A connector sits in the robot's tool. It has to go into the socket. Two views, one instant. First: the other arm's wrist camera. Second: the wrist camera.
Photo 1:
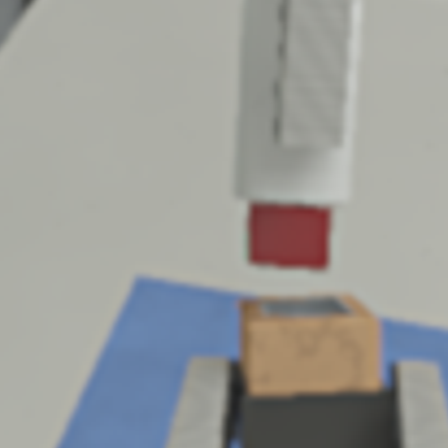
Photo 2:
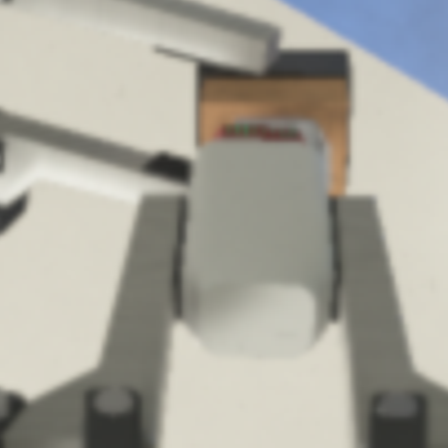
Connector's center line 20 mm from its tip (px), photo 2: (257, 219)
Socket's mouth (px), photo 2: (274, 154)
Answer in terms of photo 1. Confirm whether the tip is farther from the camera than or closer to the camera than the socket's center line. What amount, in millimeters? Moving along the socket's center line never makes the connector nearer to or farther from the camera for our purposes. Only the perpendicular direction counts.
3.3 mm closer
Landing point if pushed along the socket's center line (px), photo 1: (286, 310)
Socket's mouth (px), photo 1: (304, 306)
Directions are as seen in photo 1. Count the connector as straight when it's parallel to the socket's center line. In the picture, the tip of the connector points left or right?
left
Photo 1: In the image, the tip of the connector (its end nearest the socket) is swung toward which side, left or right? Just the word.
left
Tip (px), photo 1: (284, 262)
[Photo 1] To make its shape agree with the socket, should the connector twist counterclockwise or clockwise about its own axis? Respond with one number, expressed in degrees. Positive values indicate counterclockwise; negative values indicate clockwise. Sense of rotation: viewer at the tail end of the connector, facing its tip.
2.1
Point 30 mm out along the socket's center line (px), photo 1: (299, 118)
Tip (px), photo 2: (258, 155)
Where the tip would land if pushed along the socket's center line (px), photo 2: (258, 137)
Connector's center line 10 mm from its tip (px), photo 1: (288, 198)
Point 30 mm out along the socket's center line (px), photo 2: (278, 235)
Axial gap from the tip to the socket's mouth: 7.7 mm
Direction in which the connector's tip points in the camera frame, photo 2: [0.04, -0.53, 0.85]
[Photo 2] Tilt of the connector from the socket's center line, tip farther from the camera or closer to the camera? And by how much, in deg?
5.0 degrees closer
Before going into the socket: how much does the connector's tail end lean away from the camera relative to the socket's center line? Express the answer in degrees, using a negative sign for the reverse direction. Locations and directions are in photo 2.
5.0
